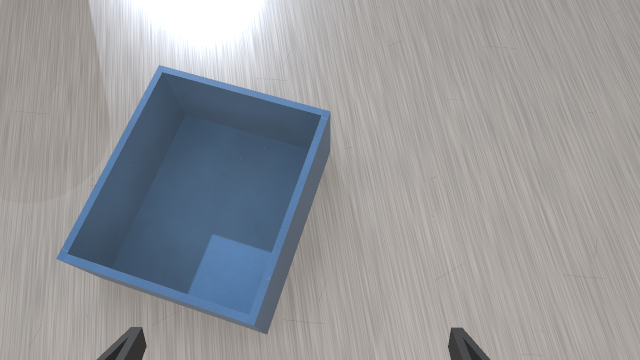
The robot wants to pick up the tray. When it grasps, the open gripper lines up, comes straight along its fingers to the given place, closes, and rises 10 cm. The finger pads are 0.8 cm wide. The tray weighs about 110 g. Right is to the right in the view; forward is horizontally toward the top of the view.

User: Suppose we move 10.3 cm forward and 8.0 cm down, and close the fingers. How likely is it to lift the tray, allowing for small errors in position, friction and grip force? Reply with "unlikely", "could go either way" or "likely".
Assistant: could go either way
